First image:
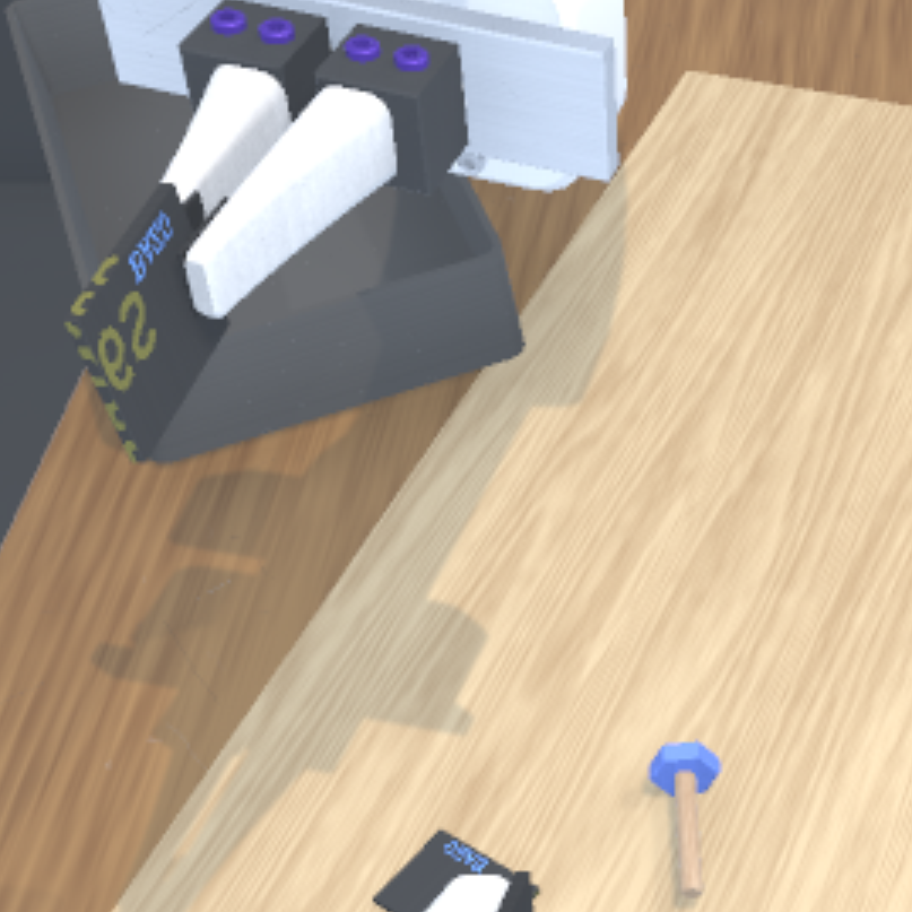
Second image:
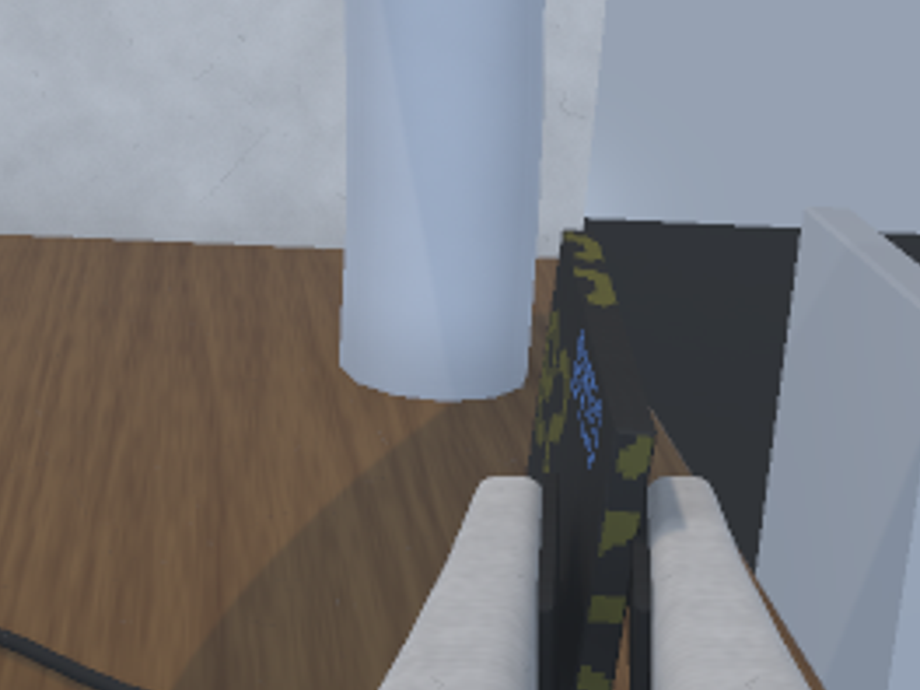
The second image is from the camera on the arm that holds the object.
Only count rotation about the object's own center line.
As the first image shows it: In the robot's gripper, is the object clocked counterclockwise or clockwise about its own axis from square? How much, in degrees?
8° counterclockwise
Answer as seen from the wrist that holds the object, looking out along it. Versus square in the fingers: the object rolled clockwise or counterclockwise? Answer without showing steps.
clockwise
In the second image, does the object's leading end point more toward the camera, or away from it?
away
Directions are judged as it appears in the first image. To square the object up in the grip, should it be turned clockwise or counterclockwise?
clockwise
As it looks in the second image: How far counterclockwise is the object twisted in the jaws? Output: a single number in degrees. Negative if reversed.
-8
